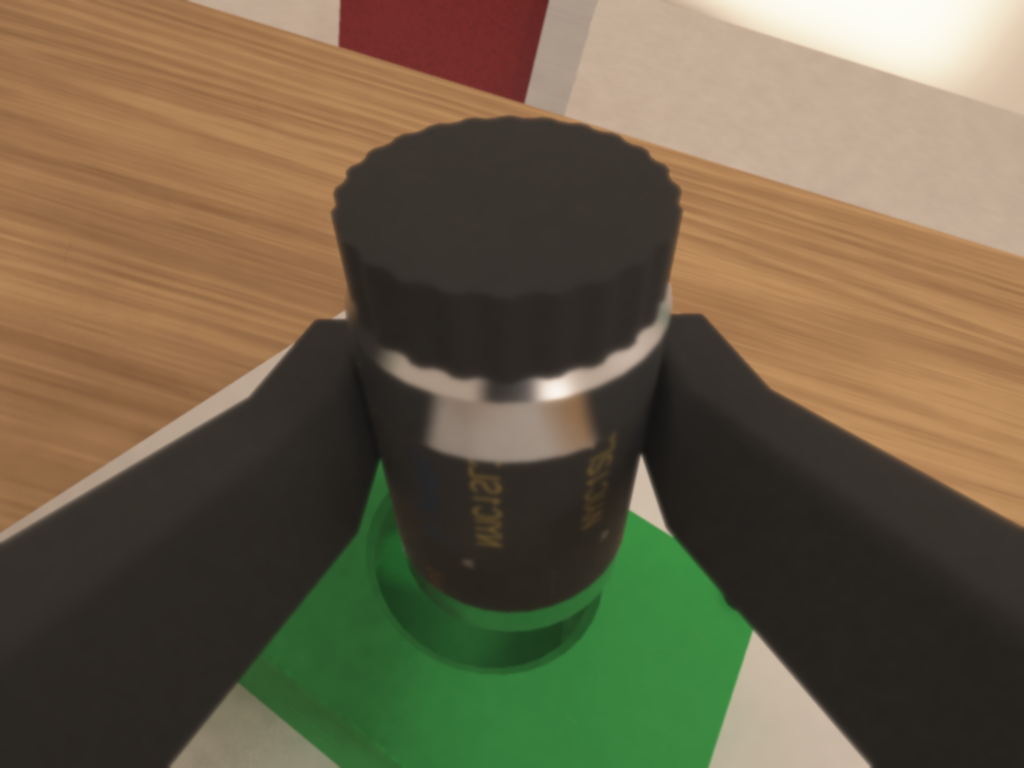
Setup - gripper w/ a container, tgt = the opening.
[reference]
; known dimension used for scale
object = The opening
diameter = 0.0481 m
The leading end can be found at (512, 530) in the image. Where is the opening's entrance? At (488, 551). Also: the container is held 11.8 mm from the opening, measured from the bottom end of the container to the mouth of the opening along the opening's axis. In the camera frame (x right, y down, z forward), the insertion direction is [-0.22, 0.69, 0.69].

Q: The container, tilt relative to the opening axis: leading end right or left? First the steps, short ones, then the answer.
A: Leading end at (512, 530)
50 mm back along its center line: (509, 348)
If it were straight, that would be at (586, 351)
The difference has a component of 72.2 px left
At about 6.71 px/mm, that's 72.2 / 6.71 = 10.8 mm
Its tail end leans asin(10.8 / 50) = 12° that way, so its leading end points right
Final answer: right

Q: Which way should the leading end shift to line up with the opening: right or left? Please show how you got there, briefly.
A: Leading end at (512, 530), opening at (488, 551)
Gap along the axis ≈ 11.8 mm
Pushed straight in, it lands at (499, 559)
Its miss has a component of 13.7 px right
Scale that way ≈ 4.65 px/mm
Offset = 13.7 / 4.65 = 2.9 mm
Final answer: left

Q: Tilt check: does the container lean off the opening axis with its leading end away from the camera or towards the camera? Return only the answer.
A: away

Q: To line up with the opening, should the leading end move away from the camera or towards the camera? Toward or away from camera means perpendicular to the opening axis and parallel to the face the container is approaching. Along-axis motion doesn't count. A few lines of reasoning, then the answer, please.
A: Leading end at (512, 530), opening at (488, 551)
Gap along the axis ≈ 11.8 mm
Pushed straight in, it lands at (499, 559)
Its miss has a component of 3.1 px towards the camera
Scale that way ≈ 4.05 px/mm
Offset = 3.1 / 4.05 = 0.8 mm
Final answer: away

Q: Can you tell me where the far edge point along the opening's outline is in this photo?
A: (521, 472)

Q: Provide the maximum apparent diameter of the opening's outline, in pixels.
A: 224

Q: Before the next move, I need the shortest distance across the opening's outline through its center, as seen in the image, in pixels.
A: 195

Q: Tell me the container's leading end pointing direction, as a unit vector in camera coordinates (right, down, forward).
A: [0.01, 0.70, 0.72]

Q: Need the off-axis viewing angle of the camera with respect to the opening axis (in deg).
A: 32
